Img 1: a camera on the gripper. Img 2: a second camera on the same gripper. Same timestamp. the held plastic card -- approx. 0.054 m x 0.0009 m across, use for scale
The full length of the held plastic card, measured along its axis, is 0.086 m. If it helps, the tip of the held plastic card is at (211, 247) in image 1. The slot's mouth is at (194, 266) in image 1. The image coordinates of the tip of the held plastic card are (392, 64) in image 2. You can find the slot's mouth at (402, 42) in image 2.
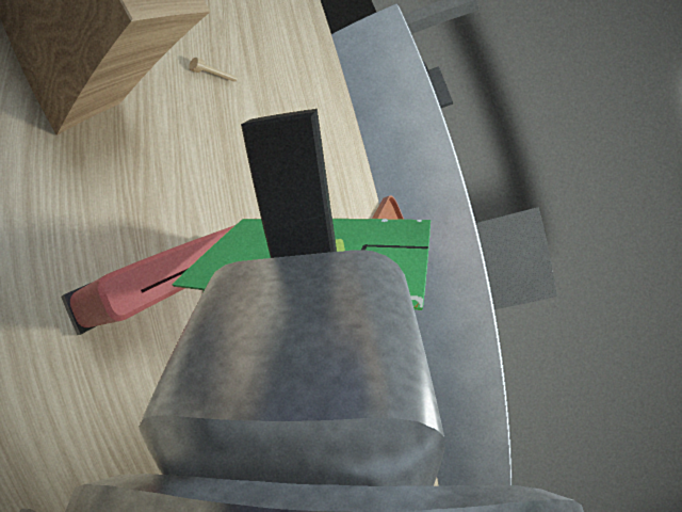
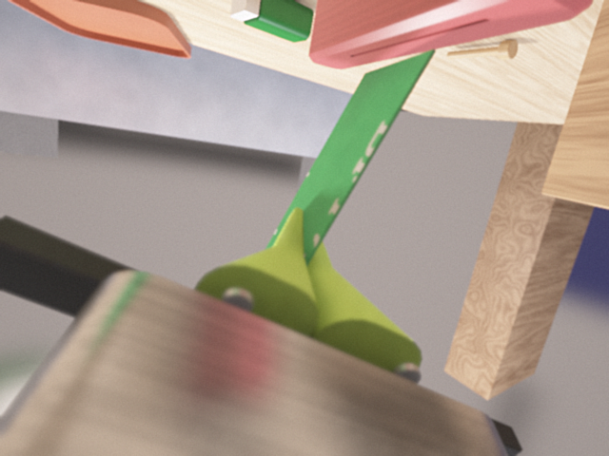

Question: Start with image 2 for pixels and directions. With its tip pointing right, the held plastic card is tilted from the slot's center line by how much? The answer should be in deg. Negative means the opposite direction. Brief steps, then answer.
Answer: Tip at (392, 64)
50 mm back along its center line: (307, 211)
If it were straight, that would be at (357, 229)
The difference has a component of 51.7 px left
At about 3.14 px/mm, that's 51.7 / 3.14 = 16.5 mm
Its rear end leans asin(16.5 / 50) = 19° that way, so its tip points right
Answer: 19
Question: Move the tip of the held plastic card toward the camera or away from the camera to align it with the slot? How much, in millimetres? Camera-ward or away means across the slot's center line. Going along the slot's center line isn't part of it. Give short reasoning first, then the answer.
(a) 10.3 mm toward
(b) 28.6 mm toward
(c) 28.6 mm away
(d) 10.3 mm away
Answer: Image 2: tip at (392, 64), slot at (402, 42)
Image 1: tip at (211, 247), slot at (194, 266)
Let g be the gap along the axis, d the offset away from image 2's camera, and s the offset to the right in image 2
s ≈ -1.4 mm
In image 2 it looks 5.8 mm out along the axis: 0.96 g + 0.26 d = 5.8
In image 1 it looks -5.2 mm across the axis (down is positive): -0.61 d - 0.79 s = -5.2
Solving: g = 3.2 mm, d = 10.3 mm
Answer: a
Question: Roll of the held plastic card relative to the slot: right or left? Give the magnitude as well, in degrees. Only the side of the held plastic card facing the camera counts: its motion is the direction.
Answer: 14° left
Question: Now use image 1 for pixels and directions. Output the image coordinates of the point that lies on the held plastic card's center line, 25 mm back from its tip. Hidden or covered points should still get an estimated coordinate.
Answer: (262, 249)
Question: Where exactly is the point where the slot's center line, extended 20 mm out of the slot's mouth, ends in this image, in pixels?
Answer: (225, 256)
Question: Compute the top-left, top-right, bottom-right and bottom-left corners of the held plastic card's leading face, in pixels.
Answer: (173, 282), (240, 219), (241, 221), (174, 284)
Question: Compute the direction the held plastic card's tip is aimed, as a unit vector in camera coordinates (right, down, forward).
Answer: [-0.96, -0.04, 0.28]
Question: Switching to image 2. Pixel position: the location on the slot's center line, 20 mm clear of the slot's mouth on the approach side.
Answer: (385, 121)
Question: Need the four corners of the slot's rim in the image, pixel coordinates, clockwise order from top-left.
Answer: (350, 55), (481, 19), (486, 21), (354, 56)
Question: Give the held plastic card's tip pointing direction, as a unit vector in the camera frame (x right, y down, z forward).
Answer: [0.49, -0.85, -0.20]
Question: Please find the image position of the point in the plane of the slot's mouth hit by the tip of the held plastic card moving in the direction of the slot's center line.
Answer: (394, 52)
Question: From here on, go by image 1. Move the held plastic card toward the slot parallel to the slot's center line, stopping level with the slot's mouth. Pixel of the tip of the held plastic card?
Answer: (206, 249)
